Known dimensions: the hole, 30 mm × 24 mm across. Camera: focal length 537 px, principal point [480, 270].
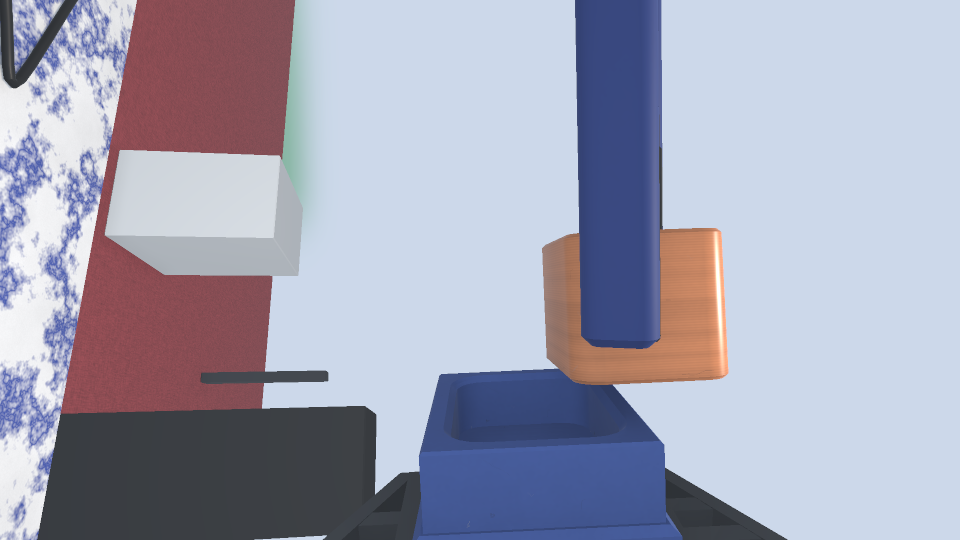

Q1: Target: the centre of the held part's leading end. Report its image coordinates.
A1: [626, 366]

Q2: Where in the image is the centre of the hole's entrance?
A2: [527, 400]

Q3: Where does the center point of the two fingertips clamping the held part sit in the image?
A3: [630, 316]

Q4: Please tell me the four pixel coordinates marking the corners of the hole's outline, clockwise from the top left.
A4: [457, 377], [583, 372], [627, 432], [448, 440]

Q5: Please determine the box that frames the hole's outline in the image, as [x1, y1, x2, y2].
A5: [448, 372, 627, 440]

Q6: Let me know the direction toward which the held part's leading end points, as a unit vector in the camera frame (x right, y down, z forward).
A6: [0.04, 1.00, -0.02]

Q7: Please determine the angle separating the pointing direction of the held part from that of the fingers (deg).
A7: 6°

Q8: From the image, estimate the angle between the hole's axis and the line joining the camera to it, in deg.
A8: 72°

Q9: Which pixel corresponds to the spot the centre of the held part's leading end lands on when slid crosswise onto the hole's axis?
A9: [526, 373]

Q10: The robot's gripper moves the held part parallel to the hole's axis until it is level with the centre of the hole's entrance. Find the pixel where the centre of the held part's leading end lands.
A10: [626, 392]

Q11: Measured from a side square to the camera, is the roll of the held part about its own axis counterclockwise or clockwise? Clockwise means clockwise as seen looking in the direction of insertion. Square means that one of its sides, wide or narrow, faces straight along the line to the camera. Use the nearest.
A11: counterclockwise

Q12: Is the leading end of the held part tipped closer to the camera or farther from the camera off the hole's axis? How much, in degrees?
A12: closer, 6°

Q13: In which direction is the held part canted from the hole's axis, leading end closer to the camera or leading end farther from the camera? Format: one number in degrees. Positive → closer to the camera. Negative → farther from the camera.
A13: 6

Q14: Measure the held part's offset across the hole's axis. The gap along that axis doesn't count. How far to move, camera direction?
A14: 4.3 mm toward the camera.

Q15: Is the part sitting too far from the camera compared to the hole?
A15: Yes

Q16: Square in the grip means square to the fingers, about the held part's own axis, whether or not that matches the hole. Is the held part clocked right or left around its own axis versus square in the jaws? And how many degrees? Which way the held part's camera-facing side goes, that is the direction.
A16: right, 21°

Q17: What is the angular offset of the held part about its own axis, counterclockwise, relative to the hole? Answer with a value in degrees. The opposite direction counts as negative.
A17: 2
